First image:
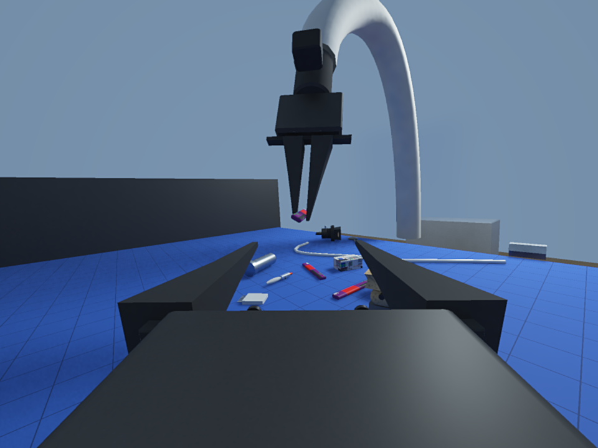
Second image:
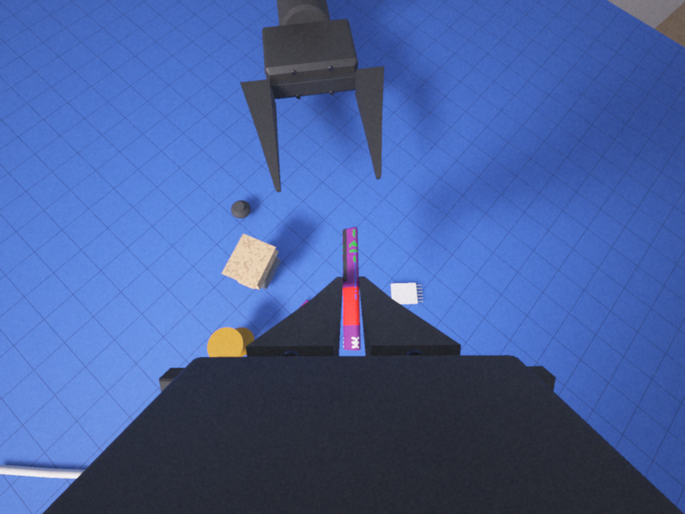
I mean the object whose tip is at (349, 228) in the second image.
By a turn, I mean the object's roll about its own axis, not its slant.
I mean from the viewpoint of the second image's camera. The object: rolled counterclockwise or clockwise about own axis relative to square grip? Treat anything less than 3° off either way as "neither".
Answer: Counterclockwise
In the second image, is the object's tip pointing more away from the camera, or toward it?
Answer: Away
